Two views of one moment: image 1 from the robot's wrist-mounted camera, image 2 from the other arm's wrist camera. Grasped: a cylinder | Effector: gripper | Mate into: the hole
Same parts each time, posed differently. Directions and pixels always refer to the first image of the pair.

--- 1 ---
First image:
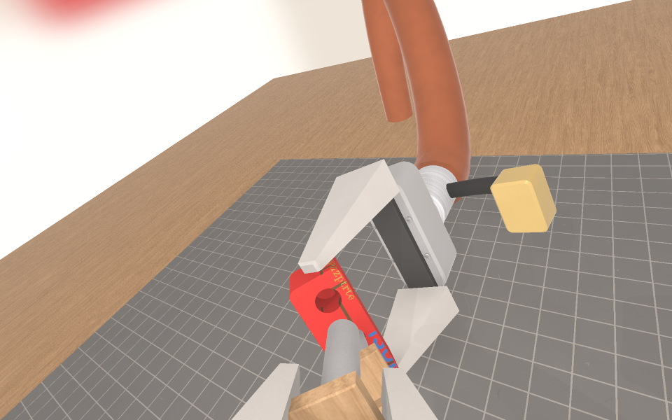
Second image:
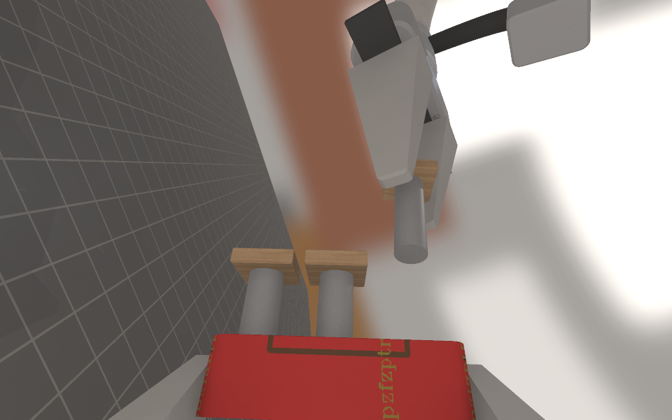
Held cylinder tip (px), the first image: (343, 333)
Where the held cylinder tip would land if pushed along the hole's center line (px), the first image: (332, 295)
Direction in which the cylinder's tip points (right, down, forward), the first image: [0.05, -0.23, 0.97]

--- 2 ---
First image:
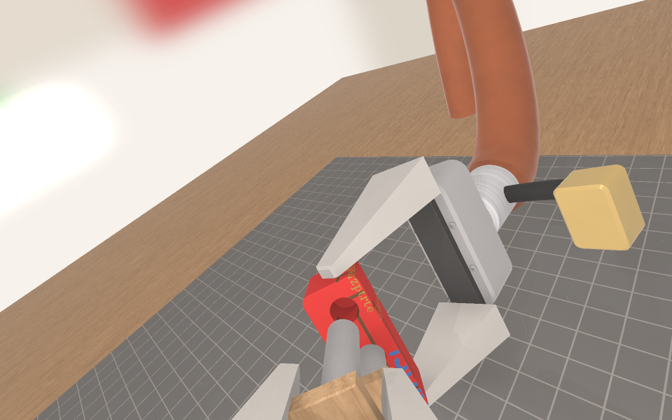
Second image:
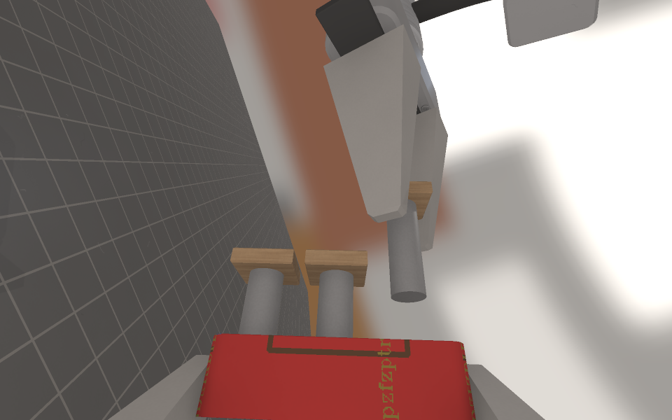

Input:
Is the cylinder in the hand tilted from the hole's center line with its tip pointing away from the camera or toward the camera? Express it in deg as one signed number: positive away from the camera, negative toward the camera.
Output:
0.0
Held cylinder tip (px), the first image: (343, 333)
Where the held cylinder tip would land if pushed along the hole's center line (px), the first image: (344, 310)
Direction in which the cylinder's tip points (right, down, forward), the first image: [0.05, -0.23, 0.97]

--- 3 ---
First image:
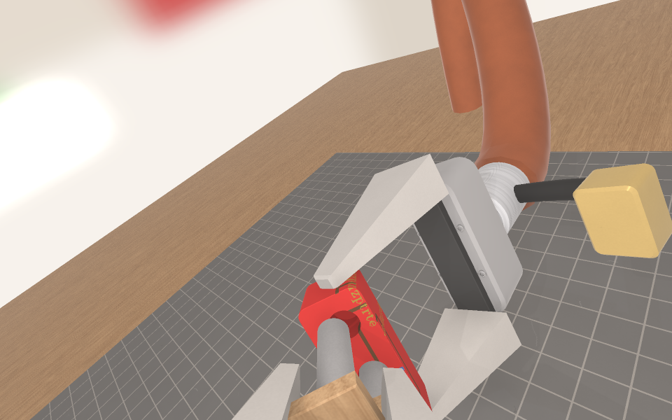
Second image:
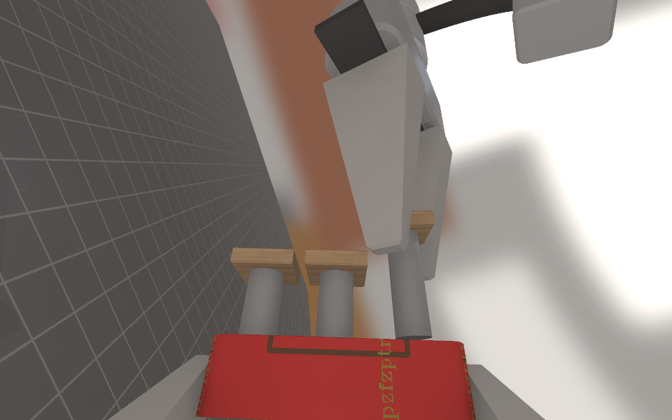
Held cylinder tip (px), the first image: (333, 332)
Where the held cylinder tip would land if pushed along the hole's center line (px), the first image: (333, 326)
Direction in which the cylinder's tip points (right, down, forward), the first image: [-0.05, -0.24, 0.97]

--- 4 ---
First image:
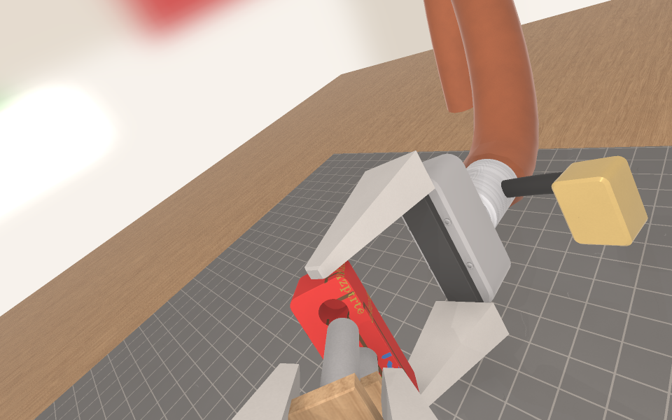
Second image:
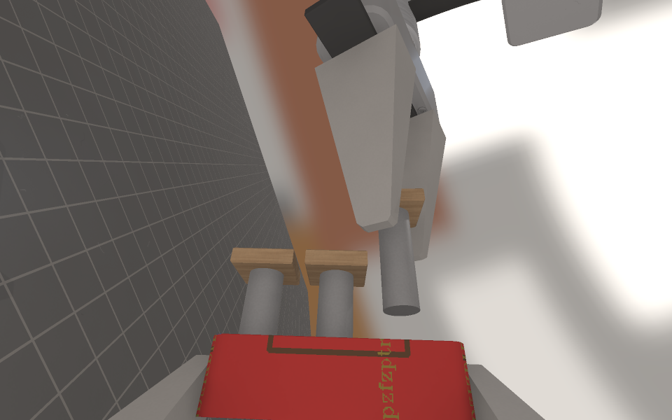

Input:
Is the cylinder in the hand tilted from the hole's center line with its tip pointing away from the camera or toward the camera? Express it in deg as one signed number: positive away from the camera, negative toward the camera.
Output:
-1.1
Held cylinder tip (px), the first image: (343, 331)
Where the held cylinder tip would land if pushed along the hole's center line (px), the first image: (343, 316)
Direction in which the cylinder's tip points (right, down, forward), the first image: [0.05, -0.25, 0.97]

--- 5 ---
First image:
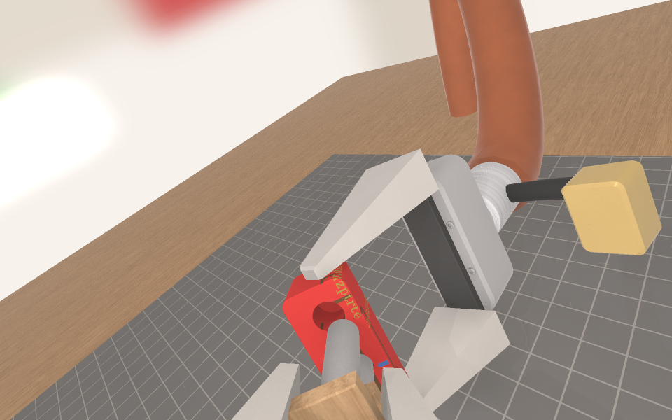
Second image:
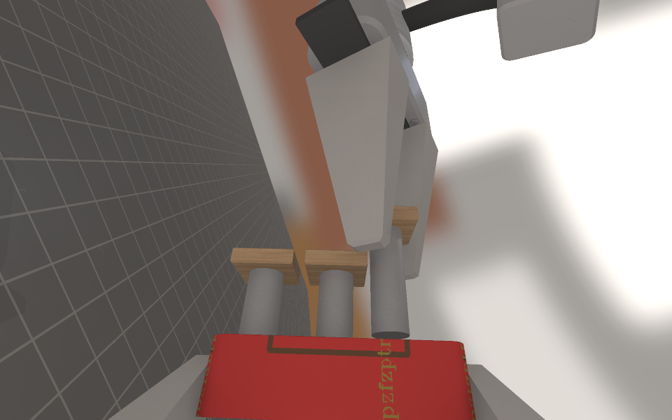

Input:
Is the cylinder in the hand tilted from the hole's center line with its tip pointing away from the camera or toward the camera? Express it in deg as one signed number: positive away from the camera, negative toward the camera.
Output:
0.0
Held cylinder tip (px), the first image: (343, 333)
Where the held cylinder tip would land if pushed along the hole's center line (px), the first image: (343, 329)
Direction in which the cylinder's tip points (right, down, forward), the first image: [0.05, -0.23, 0.97]

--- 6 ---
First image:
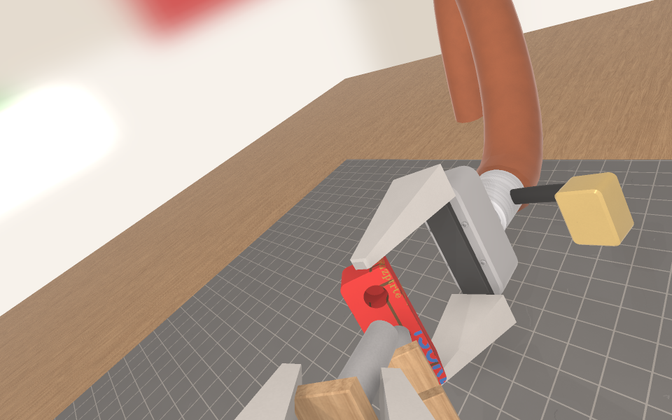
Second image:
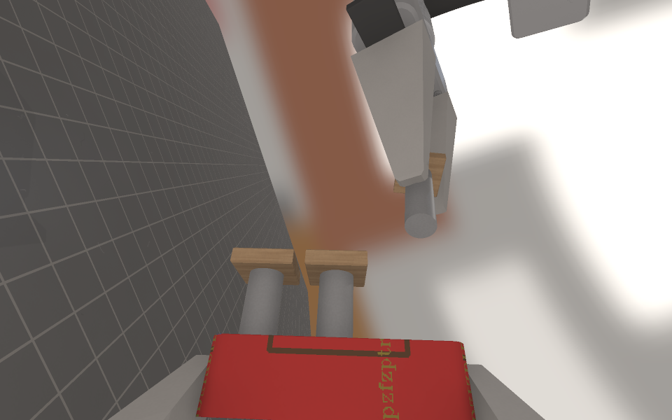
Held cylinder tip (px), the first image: (383, 334)
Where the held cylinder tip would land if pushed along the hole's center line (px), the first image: (376, 284)
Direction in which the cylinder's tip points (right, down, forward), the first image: [0.42, -0.25, 0.87]
